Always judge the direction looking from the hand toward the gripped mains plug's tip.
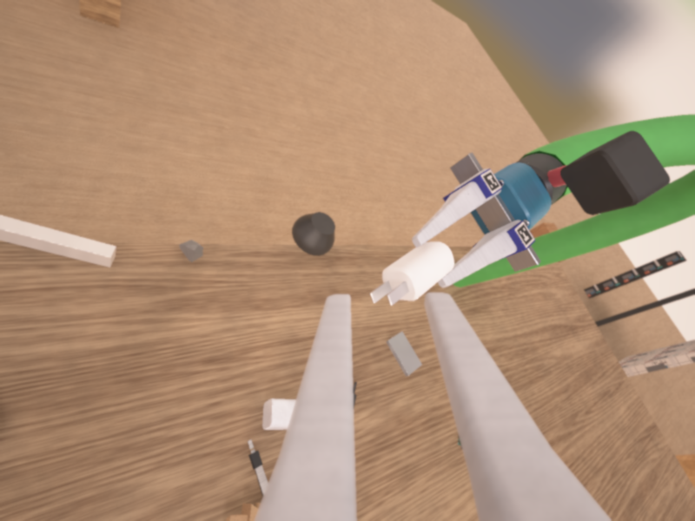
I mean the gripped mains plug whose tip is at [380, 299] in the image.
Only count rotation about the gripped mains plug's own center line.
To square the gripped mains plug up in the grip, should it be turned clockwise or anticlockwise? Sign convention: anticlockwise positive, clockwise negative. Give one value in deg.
-20.0
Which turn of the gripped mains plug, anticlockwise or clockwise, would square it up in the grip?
Clockwise
